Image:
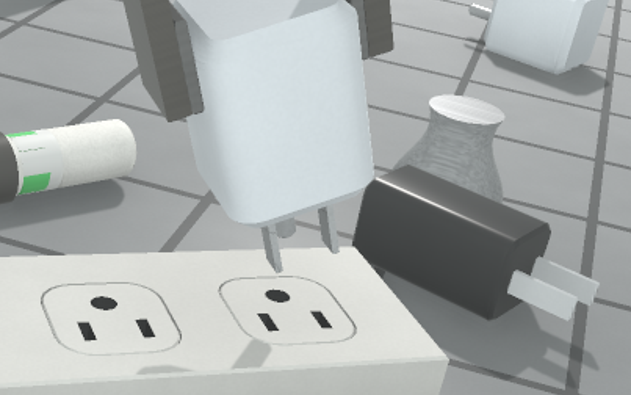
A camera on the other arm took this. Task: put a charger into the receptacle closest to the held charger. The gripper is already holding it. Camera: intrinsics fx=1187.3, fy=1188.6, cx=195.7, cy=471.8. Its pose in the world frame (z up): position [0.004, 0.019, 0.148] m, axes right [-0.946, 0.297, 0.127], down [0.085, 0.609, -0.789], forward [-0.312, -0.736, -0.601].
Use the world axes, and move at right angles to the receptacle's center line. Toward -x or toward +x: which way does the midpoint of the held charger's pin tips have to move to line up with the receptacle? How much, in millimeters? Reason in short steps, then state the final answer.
Move to the right ≈ 0.9 mm, along [-0.90, 0.44, 0.00]
Move further from the camera ≈ 0.8 mm, along [-0.44, -0.90, 0.00]
x: 0.9 × -0.9 + 0.8 × -0.44 = -1.2 mm
=> 1.2 mm -x
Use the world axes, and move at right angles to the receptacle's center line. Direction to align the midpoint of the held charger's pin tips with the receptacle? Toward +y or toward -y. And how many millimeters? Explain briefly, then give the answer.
Move to the right ≈ 0.9 mm, along [-0.90, 0.44, 0.00]
Move further from the camera ≈ 0.8 mm, along [-0.44, -0.90, 0.00]
y: 0.9 × 0.44 + 0.8 × -0.9 = -0.3 mm
=> 0.3 mm -y
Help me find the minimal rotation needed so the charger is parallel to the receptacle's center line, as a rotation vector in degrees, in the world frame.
[-1, -19, 0]
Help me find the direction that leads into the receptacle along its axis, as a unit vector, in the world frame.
[0.00, 0.00, -1.00]
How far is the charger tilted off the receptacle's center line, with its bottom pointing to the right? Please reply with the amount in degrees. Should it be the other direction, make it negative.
17
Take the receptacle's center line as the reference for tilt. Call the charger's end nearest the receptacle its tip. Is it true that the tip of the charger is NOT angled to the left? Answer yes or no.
yes
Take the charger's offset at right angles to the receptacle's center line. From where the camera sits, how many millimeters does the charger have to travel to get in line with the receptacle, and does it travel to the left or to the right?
0.9 mm, to the right
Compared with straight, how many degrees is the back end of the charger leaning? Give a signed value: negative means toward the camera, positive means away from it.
-8°
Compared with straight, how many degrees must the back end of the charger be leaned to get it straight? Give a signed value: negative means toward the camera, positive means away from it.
+8°
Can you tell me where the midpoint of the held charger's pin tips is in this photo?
(294, 245)
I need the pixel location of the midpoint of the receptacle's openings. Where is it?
(286, 309)
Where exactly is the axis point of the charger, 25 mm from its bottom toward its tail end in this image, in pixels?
(277, 140)
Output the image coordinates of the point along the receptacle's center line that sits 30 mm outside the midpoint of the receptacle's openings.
(311, 183)
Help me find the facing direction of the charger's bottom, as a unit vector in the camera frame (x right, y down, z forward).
[0.19, 0.72, 0.66]
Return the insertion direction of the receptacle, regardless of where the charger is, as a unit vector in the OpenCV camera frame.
[-0.13, 0.79, 0.60]
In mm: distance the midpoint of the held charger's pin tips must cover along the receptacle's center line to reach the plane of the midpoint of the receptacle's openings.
15.9 mm
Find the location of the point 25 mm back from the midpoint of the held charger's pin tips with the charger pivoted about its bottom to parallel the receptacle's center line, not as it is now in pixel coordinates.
(316, 134)
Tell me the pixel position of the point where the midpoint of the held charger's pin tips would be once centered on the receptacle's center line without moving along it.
(299, 244)
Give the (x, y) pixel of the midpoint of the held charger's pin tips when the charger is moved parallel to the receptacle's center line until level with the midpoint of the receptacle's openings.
(282, 310)
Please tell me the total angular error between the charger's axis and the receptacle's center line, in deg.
19
